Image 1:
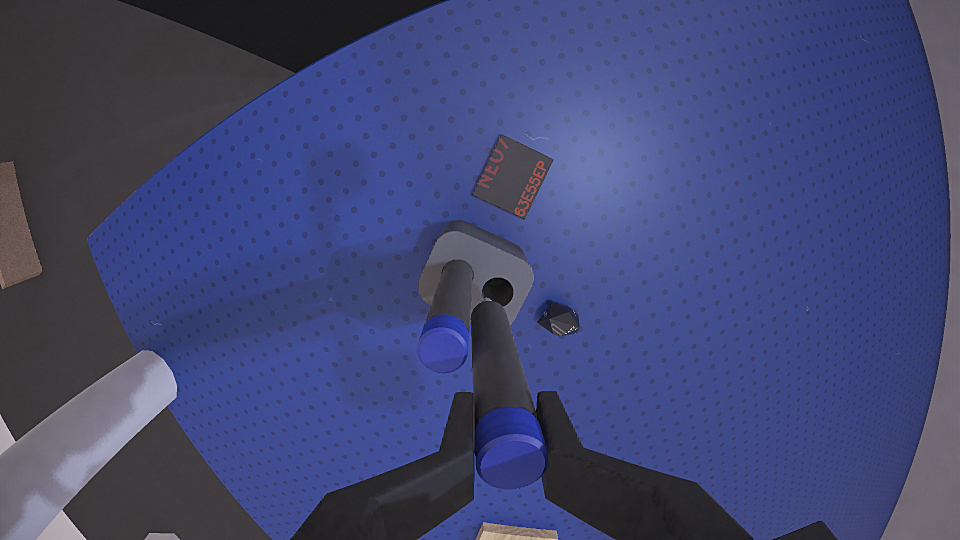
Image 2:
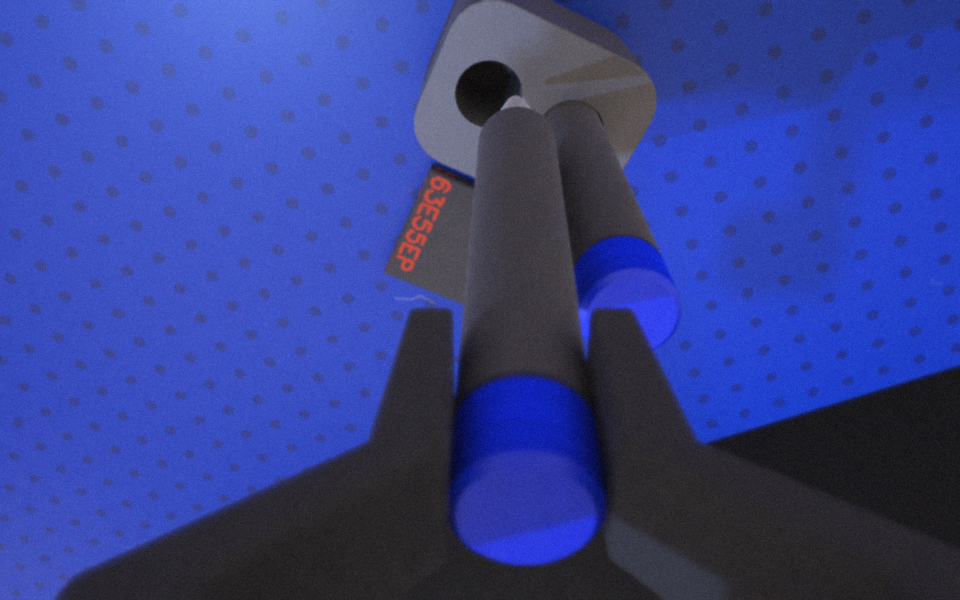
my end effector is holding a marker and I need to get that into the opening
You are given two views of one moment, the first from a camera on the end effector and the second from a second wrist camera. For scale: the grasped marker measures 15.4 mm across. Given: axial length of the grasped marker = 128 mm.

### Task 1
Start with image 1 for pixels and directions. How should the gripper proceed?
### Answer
Tilt the marker's back end 2° left and 2° to the far side, pivoting on its leading end. Shift the marker 6.3 mm right and 0.6 mm to the near side. Then guide it straight in.

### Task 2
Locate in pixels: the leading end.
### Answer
[485, 297]

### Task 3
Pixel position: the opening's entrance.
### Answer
[497, 292]

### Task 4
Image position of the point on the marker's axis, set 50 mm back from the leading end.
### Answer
[491, 333]

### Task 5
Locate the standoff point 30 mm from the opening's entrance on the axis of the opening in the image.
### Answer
[500, 313]

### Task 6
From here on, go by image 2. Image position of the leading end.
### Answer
[515, 94]

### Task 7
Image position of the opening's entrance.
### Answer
[488, 94]

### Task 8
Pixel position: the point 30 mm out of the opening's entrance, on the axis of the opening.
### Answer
[490, 133]

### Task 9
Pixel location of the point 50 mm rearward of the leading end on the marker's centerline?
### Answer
[517, 181]

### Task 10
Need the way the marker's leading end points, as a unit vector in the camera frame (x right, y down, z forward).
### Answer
[0.03, -0.54, 0.84]

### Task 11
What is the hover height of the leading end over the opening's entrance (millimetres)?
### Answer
4.6 mm

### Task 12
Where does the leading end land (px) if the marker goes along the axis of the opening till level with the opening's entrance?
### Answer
[514, 89]

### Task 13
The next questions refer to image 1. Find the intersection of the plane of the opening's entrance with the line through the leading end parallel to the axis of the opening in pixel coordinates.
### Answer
[485, 294]
